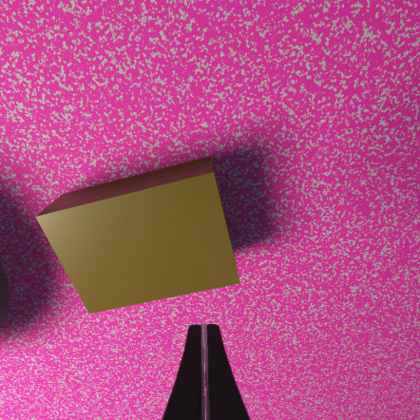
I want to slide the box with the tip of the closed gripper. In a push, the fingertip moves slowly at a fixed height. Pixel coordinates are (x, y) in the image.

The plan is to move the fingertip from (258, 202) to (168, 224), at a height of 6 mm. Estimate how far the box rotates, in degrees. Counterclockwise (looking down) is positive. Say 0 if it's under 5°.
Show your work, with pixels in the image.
In the image, it goes mostly left.
The center of mass is at (148, 237). Projected to the push's height, it's at (150, 229).
The push's line passes through the center of mass.
Pushing left, through the center of mass, slides it with almost no turn.
Answer: 0
